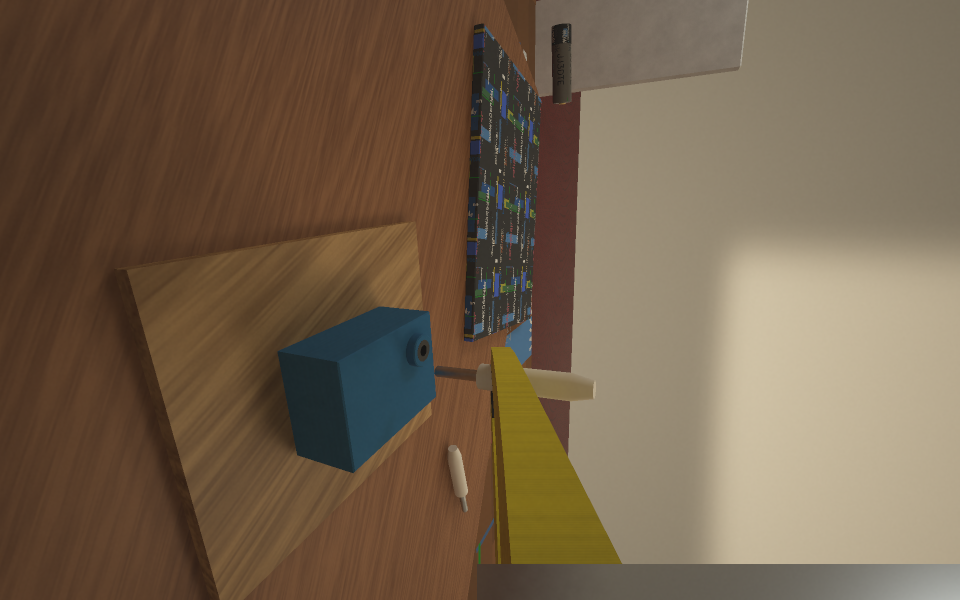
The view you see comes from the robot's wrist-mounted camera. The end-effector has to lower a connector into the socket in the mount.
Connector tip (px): (436,371)
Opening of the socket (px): (423,350)
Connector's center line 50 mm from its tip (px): (574,387)
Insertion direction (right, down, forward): [-0.91, -0.08, 0.41]
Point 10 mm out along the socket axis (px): (446,354)
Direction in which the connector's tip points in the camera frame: [-0.91, -0.03, 0.42]
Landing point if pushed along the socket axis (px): (419,368)
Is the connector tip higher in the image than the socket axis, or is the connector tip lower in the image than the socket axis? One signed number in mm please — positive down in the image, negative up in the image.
6.6
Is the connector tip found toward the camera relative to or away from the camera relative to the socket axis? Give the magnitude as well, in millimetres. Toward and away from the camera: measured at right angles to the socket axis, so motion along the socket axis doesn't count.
Toward, 0.6 mm
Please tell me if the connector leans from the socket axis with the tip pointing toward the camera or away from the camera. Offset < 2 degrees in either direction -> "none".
none
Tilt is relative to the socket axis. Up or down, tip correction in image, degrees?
Up 3°
